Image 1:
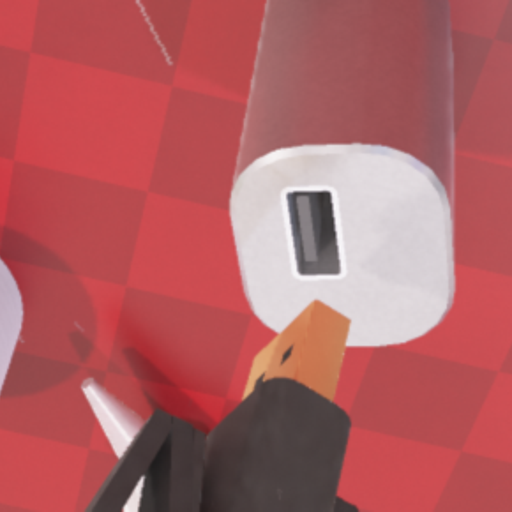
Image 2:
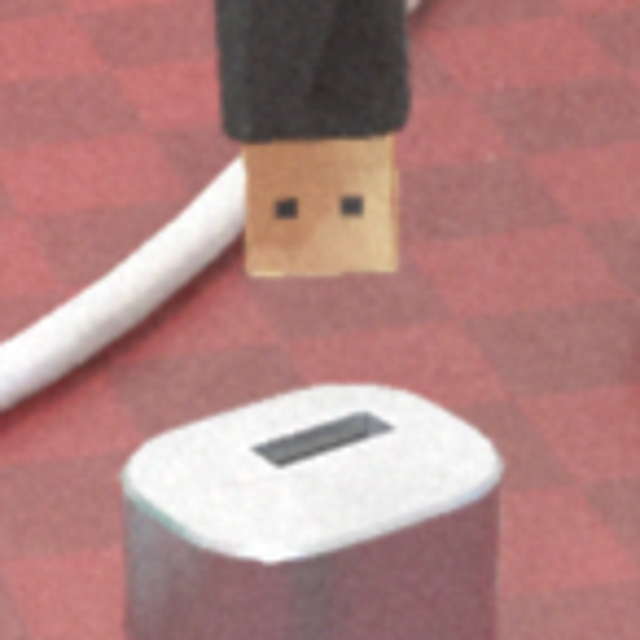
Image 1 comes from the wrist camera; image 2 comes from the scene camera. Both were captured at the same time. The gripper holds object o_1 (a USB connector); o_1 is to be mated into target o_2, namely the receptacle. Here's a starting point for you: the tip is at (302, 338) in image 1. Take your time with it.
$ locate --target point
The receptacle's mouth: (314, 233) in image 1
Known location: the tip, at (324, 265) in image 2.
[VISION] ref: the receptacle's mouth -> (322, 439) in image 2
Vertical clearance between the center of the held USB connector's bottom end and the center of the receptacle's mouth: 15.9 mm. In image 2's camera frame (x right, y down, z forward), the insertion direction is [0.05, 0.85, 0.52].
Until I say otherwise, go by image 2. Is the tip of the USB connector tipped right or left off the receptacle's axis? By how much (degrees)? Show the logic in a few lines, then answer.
Tip at (324, 265)
10 mm back along its center line: (317, 147)
If it were straight, that would be at (325, 151)
The difference has a component of 7.2 px left
At about 12.52 px/mm, that's 7.2 / 12.52 = 0.6 mm
Its rear end leans asin(0.6 / 10) = 3° that way, so its tip points right
Final answer: 3° right
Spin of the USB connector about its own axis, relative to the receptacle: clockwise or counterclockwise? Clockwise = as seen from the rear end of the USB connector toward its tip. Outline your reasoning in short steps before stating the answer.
Across its tip, its midline runs from (250, 267) to (398, 262)
Matched to the receptacle, that would run from (263, 283) to (384, 247)
So it's rolled about 39° clockwise
Final answer: Clockwise
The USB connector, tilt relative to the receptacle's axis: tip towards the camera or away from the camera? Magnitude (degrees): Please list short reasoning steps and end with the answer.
If it were straight, the USB connector would be seen about 65° from end-on
It's seen about 70° from end-on
Its rear end leans 70 - 65 = 5° away from the camera, so its tip points towards the camera
Final answer: 5° towards
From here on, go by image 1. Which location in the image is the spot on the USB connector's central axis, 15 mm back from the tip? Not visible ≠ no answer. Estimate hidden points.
(272, 452)
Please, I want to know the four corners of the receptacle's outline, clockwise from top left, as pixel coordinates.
(285, 191), (331, 189), (342, 275), (297, 275)
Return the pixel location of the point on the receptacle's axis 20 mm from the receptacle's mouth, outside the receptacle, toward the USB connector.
(299, 367)
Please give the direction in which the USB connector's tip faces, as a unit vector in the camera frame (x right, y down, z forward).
[0.20, -0.58, 0.79]
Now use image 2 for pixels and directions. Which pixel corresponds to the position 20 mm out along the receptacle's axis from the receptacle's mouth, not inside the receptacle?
(324, 219)
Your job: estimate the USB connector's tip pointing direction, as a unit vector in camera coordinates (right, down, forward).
[0.10, 0.90, 0.43]
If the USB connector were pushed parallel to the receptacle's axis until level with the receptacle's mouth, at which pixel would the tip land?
(322, 439)
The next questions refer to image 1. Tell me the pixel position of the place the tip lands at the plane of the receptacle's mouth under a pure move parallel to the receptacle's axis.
(314, 233)
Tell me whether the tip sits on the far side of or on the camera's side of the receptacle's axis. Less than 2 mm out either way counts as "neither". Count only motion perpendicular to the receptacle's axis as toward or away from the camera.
neither
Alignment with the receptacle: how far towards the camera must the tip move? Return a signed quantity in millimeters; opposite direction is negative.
0.0
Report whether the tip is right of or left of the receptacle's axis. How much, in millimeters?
0.0 mm
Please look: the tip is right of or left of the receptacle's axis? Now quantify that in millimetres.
0.0 mm
